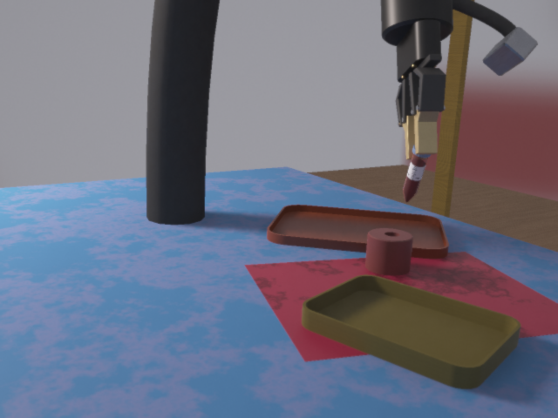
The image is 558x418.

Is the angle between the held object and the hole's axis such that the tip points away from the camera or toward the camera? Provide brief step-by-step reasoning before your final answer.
If it were straight, the held object would be seen about 77° from end-on
It's seen about 54° from end-on
Its tail end leans 77 - 54 = 23° toward the camera, so its tip points away from the camera
So: away

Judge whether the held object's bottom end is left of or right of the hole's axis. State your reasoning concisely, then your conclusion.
Tip at (406, 201), hole at (392, 234)
Gap along the axis ≈ 38.3 mm
Pushed straight in, it lands at (403, 236)
Its miss has a component of 11.4 px right
Scale that way ≈ 0.95 px/mm
Offset = 11.4 / 0.95 = 12.0 mm
So: right

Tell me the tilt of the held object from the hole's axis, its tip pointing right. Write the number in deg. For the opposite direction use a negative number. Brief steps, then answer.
Tip at (406, 201)
50 mm back along its center line: (418, 162)
If it were straight, that would be at (411, 154)
The difference has a component of 7.7 px right
At about 1.02 px/mm, that's 7.7 / 1.02 = 7.5 mm
Its tail end leans asin(7.5 / 50) = 9° that way, so its tip points left
So: -9

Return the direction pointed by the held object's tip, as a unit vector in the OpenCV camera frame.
[-0.10, 0.77, 0.63]
